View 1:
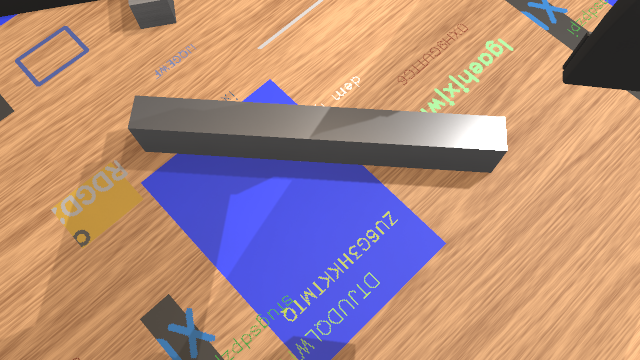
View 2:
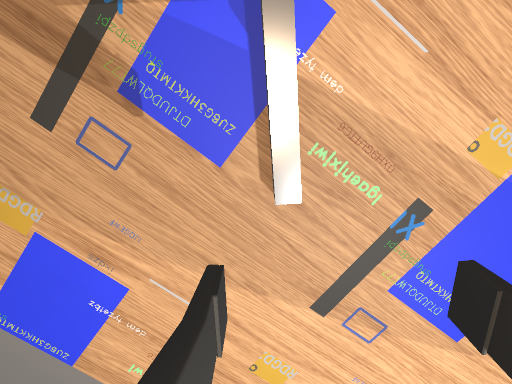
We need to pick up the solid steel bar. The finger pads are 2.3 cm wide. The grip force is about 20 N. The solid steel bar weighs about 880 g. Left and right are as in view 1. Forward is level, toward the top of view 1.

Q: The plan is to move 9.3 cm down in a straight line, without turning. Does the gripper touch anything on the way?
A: No
